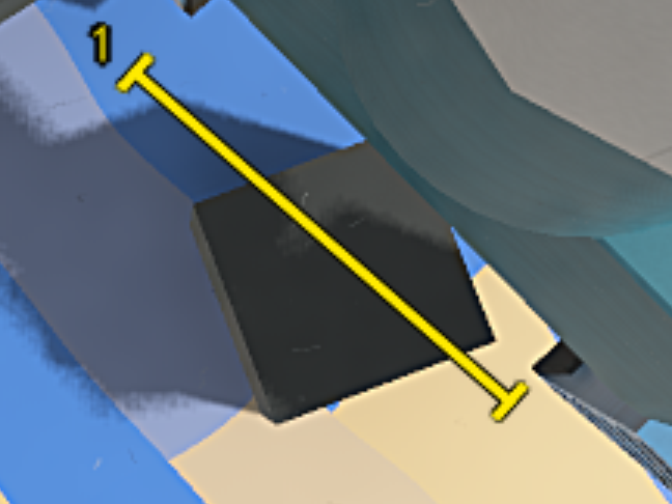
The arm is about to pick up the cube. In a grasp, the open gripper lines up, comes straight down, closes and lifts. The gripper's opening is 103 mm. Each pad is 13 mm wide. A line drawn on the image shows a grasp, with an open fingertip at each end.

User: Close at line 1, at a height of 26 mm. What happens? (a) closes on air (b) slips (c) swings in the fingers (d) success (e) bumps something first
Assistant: d
